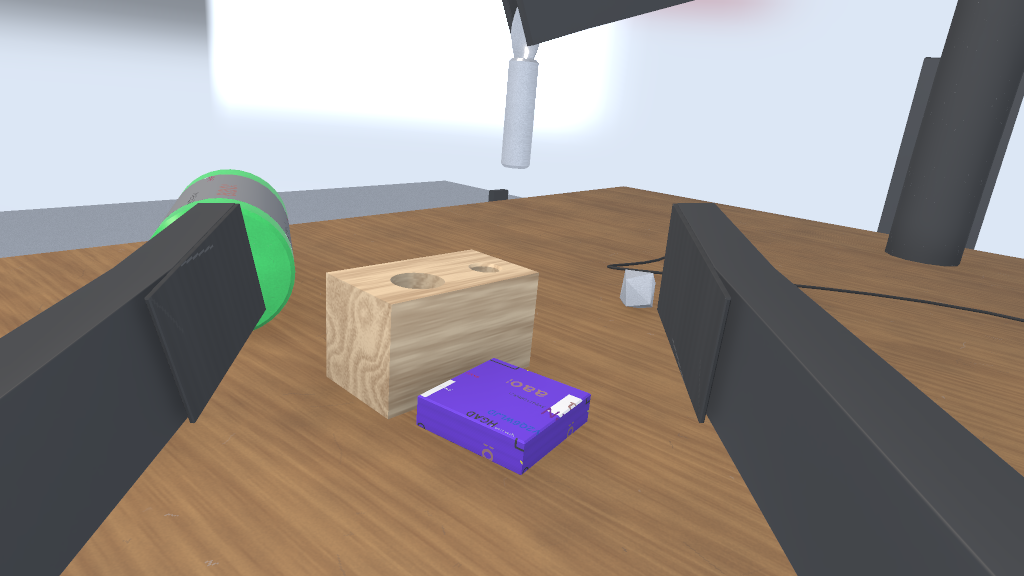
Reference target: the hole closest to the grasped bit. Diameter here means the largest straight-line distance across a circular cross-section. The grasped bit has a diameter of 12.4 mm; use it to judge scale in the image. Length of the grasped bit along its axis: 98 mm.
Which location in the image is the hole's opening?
[485, 267]
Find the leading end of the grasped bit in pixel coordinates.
[515, 167]
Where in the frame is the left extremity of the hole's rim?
[471, 266]
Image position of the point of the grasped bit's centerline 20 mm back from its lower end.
[519, 119]
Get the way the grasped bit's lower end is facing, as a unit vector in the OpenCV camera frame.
[-0.08, 0.95, 0.29]
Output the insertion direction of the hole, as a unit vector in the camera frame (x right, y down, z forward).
[-0.09, 0.95, 0.30]
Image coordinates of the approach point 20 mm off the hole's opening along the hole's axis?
[488, 223]
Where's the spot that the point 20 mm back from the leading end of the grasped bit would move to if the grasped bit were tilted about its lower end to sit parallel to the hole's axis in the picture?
[519, 119]
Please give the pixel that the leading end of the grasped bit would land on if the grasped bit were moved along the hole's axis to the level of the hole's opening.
[506, 267]
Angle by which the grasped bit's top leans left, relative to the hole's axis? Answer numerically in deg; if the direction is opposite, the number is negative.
0
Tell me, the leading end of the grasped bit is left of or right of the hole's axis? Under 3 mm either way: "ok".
right
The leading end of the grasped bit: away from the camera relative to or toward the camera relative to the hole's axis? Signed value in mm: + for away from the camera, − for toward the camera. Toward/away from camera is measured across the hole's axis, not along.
3
